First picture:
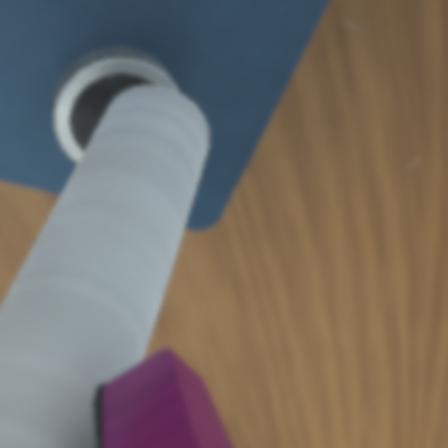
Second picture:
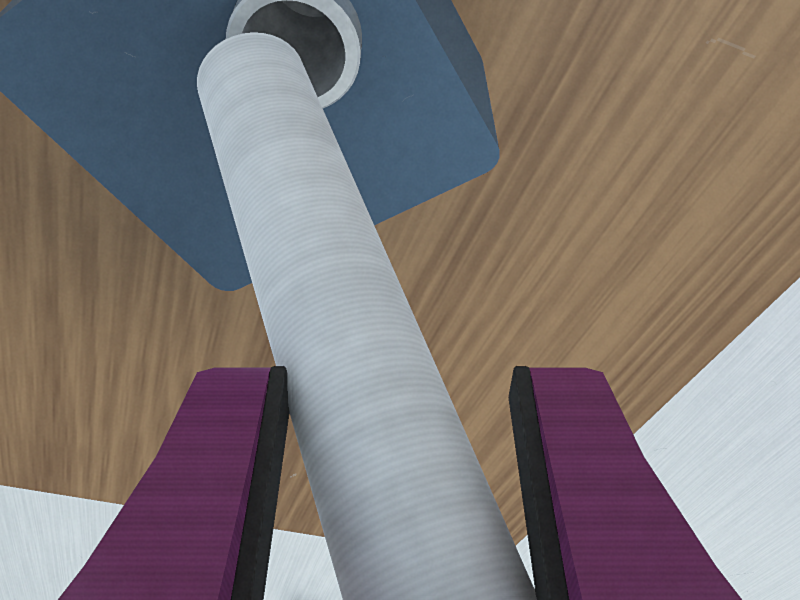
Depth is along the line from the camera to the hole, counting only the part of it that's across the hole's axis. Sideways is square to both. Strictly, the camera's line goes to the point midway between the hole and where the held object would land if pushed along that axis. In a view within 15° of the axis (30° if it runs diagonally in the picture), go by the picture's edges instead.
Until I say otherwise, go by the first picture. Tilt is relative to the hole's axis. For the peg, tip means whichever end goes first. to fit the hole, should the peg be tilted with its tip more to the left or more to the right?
left
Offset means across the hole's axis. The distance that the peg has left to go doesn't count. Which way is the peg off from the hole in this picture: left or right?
right
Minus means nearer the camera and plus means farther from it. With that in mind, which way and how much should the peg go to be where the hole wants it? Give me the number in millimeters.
+1 mm
